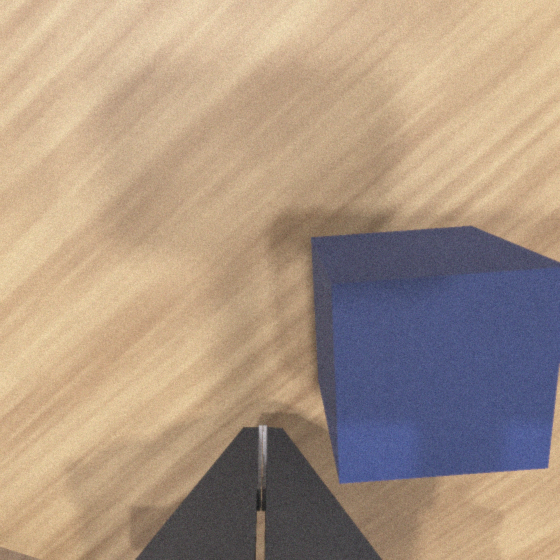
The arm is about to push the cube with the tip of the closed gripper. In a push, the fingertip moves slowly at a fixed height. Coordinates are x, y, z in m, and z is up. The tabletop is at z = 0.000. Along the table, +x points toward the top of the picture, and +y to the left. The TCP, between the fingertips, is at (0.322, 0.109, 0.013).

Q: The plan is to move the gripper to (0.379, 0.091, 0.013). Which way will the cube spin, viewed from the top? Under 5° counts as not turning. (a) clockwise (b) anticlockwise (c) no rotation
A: a

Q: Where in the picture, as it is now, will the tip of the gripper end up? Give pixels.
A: (338, 218)

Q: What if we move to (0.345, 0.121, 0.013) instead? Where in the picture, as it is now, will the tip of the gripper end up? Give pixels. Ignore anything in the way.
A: (211, 356)

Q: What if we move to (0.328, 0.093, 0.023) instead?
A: (328, 439)

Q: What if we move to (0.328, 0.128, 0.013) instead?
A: (184, 418)
